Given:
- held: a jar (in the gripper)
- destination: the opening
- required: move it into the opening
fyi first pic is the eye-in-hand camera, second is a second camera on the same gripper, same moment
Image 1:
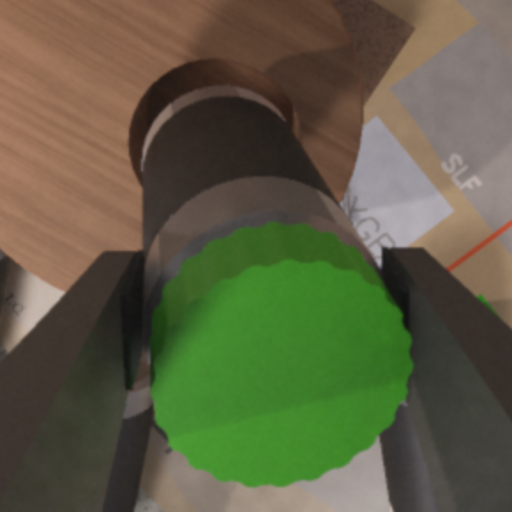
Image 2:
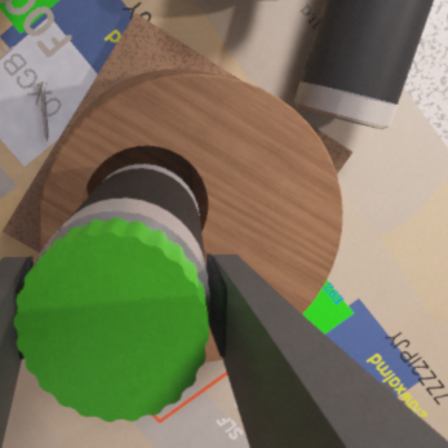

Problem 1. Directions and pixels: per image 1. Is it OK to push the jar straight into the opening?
No. Swing the jar's tail end 9° to the left and 4° nearer to the camera, pivoting on its leading end. Then push it straight in.

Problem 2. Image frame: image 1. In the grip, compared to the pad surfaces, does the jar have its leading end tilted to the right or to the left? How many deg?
Left, 8°

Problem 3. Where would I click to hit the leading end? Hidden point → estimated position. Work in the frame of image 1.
[218, 156]

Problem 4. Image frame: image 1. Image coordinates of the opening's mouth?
[215, 144]

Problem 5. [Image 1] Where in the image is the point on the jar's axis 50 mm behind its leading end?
[244, 241]

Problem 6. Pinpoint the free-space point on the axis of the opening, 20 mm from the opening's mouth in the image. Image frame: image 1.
[211, 163]

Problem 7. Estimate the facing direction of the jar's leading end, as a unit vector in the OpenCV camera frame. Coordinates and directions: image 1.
[-0.15, -0.27, 0.95]

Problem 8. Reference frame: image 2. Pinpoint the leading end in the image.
[143, 217]

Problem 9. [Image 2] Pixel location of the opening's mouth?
[145, 207]

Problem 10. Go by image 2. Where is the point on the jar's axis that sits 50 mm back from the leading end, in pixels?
[130, 259]

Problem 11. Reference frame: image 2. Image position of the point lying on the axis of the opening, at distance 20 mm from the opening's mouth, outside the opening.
[149, 223]

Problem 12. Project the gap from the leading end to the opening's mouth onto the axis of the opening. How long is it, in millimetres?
13.0 mm

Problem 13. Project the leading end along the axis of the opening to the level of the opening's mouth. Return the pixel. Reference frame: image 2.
[141, 207]

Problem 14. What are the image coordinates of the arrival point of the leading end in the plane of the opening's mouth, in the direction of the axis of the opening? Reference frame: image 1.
[220, 144]
